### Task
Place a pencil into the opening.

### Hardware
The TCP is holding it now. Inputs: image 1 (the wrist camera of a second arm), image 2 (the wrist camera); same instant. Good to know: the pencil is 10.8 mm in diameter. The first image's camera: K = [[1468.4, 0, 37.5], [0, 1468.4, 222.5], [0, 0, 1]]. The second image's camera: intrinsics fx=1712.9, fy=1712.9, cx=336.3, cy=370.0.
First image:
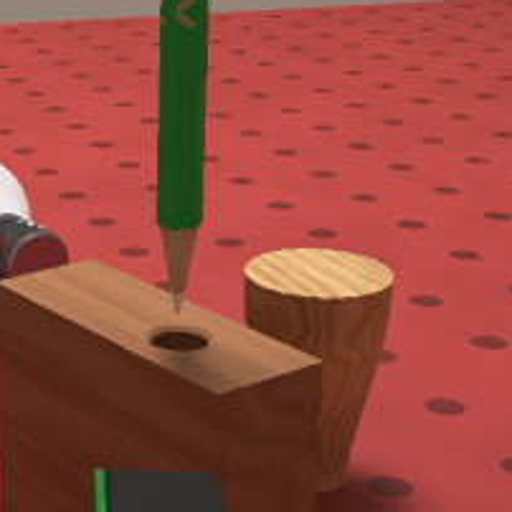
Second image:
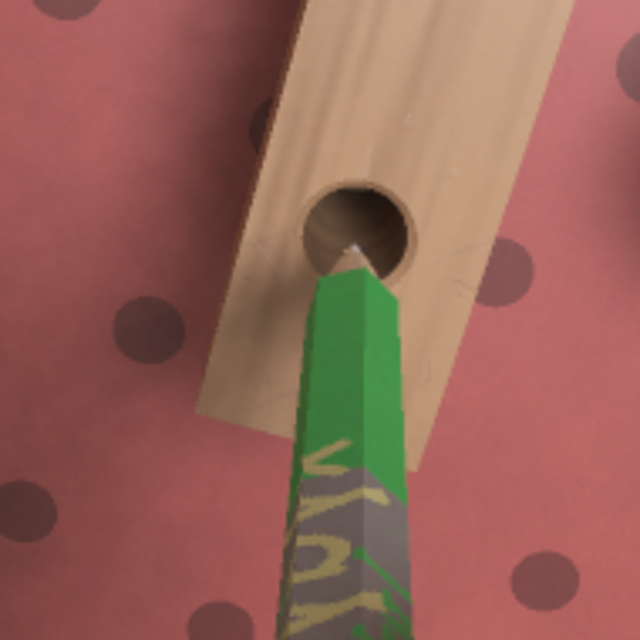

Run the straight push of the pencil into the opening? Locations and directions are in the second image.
Yes. It's lined up and straight, so guide it straight in.
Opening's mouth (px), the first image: (179, 337)
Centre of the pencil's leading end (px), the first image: (177, 313)
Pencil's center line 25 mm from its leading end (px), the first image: (179, 210)
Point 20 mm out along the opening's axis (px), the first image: (181, 256)
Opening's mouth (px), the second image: (355, 240)
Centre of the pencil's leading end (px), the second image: (353, 249)
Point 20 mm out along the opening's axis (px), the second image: (353, 293)
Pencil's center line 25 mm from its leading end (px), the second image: (351, 319)
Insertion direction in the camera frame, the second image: [0.02, -0.38, 0.92]
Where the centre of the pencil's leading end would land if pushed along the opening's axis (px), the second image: (354, 234)
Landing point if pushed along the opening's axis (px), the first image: (176, 337)
